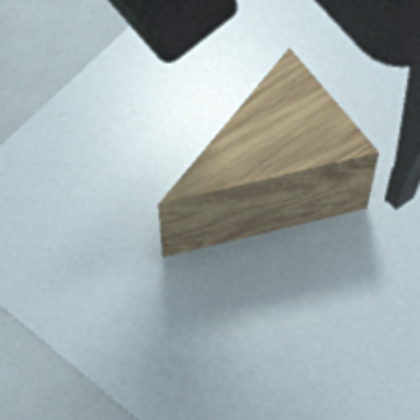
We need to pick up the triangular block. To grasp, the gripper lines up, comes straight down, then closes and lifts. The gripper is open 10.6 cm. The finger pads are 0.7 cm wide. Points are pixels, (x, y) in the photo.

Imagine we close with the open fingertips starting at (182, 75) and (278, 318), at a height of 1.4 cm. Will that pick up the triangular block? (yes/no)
yes
